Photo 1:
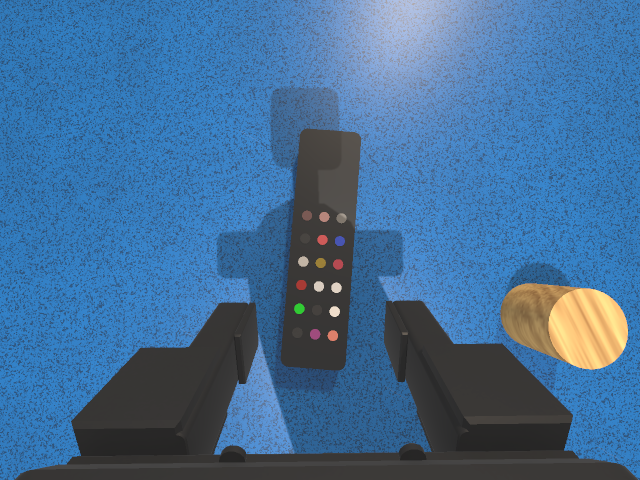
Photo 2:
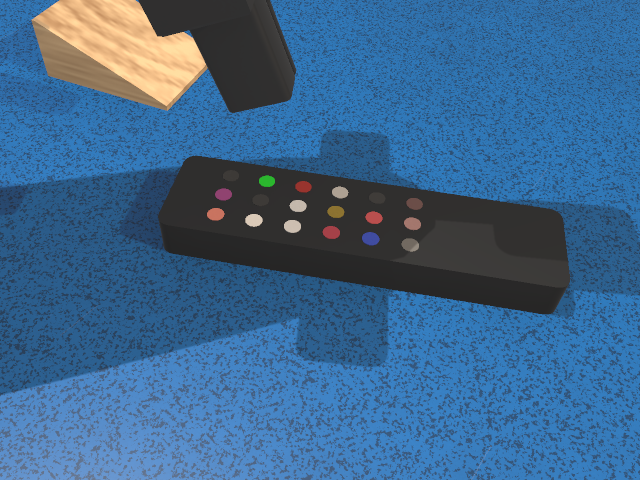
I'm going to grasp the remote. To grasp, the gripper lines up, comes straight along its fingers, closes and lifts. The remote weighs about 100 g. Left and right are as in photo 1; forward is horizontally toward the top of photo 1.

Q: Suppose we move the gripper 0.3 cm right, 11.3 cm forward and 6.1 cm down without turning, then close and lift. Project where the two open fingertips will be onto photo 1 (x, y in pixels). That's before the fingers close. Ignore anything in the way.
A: (285, 126) and (365, 126)

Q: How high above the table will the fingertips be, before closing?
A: 3.6 cm

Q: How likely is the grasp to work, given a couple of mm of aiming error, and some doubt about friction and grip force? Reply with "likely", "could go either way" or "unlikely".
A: unlikely

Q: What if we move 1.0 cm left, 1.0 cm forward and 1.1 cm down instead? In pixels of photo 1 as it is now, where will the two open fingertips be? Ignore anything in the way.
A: (241, 295) and (357, 293)

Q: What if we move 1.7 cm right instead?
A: (300, 323) and (427, 321)

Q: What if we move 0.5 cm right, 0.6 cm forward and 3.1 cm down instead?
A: (280, 299) and (381, 298)

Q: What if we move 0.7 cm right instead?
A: (275, 323) and (402, 321)
